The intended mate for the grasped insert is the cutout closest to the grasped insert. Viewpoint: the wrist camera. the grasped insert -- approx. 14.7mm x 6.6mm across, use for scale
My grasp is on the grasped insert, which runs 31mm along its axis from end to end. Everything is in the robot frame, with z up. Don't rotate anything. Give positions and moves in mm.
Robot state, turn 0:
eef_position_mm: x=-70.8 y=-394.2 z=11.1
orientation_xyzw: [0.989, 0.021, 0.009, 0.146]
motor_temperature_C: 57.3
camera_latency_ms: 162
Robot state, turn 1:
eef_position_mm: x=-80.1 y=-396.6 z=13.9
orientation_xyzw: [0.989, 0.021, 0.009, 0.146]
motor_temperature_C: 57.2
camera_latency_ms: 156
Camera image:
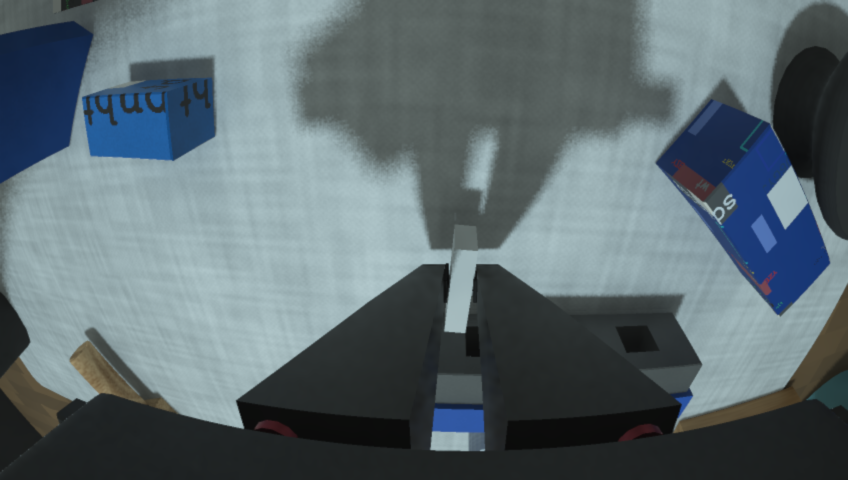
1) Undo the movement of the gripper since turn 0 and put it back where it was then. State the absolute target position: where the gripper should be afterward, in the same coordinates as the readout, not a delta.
x=-70.8 y=-394.2 z=11.1
